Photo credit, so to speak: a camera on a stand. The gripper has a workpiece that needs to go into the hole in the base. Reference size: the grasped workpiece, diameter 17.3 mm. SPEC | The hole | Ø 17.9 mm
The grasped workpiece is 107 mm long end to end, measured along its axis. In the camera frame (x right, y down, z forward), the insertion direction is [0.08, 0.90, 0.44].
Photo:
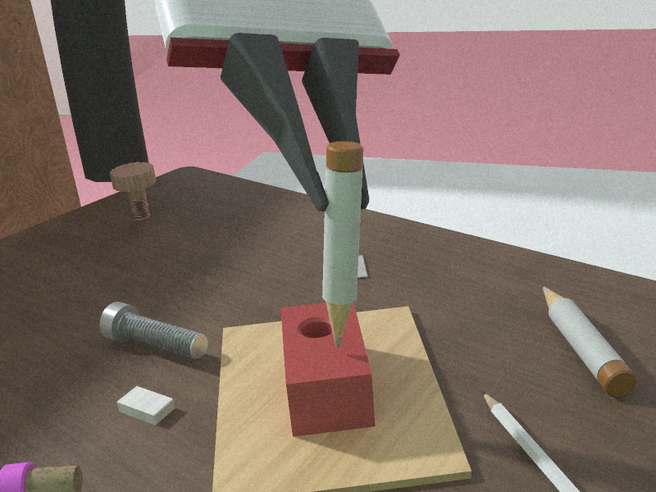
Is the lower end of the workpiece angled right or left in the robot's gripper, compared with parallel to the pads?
right
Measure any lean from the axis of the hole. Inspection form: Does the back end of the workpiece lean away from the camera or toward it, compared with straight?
The back end leans 4° away from the camera.
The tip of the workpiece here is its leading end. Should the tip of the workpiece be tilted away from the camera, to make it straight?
Yes
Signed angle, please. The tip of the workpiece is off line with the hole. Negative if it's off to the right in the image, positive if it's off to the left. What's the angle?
6°
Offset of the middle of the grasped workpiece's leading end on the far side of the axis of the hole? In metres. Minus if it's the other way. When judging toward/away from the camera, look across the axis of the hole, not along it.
-0.028
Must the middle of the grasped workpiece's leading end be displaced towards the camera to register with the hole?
no
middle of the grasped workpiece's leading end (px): [337, 347]
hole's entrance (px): [316, 327]
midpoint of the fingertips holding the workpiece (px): [344, 206]
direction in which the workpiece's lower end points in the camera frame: [-0.03, 0.93, 0.38]
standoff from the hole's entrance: 0.004 m
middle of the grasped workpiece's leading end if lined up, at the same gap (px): [316, 321]
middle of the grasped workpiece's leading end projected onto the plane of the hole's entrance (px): [338, 353]
